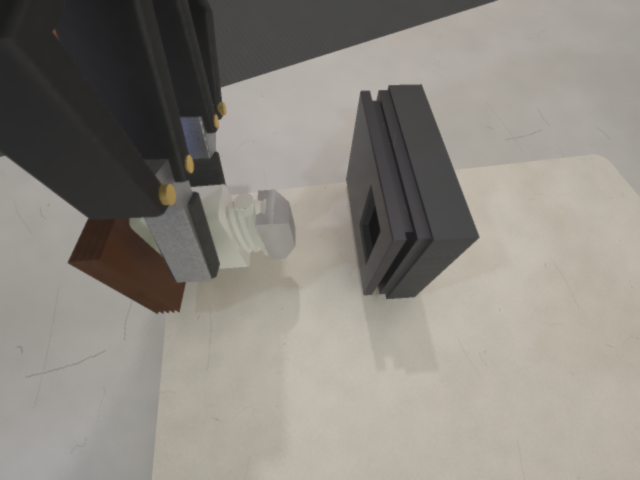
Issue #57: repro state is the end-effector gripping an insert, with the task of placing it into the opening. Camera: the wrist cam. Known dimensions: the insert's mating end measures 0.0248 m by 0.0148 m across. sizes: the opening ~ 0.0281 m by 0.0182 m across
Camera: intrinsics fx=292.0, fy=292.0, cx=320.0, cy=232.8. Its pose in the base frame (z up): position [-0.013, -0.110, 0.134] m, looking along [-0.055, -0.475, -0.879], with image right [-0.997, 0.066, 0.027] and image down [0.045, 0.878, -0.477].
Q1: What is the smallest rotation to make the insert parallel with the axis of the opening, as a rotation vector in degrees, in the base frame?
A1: [0, -5, 1]
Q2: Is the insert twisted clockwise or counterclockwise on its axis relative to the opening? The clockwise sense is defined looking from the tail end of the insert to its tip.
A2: Counterclockwise
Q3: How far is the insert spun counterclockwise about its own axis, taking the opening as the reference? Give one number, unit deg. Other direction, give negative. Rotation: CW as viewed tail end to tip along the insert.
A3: 4
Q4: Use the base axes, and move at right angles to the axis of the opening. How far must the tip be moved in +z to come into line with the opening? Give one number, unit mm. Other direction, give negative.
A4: -4.3
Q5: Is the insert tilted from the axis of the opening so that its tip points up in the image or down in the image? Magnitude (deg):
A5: Up, 1°
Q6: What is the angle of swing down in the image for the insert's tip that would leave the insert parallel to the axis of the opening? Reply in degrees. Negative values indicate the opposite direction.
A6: 1
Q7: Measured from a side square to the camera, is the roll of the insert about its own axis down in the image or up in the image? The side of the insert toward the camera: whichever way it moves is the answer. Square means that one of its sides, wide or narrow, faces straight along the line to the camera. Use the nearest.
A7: Up
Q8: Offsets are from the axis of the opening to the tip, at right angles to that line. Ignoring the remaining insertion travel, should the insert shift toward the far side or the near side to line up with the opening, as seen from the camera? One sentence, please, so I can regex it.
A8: It should shift toward the far side.
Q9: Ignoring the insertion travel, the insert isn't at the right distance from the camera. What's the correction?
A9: Move it farther from the camera.
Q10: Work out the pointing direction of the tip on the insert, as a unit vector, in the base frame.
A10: [-1.00, 0.01, 0.09]
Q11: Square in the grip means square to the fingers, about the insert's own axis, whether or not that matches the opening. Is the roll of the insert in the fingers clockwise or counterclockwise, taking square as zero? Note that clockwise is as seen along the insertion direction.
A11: Clockwise
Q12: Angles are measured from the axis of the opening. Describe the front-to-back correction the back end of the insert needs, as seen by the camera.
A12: Leaning toward the camera
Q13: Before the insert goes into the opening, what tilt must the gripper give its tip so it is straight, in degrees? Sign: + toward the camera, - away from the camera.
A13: -5°
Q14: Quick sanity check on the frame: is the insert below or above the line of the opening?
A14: Above
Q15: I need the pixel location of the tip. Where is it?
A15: (292, 225)
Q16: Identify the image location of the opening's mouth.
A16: (368, 227)
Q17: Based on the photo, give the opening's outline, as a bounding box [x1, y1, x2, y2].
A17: [359, 187, 379, 262]
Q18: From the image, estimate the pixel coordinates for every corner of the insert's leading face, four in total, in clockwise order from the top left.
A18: (289, 202), (295, 226), (295, 246), (289, 223)
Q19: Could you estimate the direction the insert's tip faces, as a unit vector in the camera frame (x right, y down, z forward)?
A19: [1.00, -0.08, -0.03]
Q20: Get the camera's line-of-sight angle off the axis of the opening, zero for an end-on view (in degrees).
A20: 77°
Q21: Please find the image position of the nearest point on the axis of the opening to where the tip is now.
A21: (293, 231)
